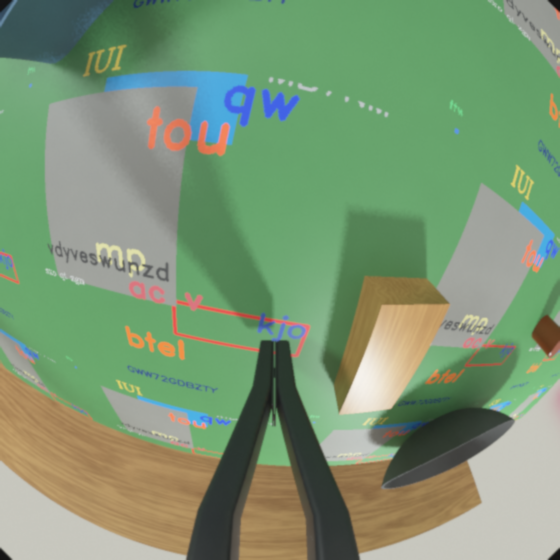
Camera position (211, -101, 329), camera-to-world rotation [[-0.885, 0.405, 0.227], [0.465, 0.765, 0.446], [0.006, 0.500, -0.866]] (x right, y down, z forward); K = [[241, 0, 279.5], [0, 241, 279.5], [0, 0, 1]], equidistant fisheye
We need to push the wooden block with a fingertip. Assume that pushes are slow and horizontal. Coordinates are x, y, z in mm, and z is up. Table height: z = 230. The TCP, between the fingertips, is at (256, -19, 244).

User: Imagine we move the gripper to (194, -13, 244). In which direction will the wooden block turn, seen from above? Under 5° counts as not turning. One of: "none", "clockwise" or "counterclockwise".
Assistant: clockwise
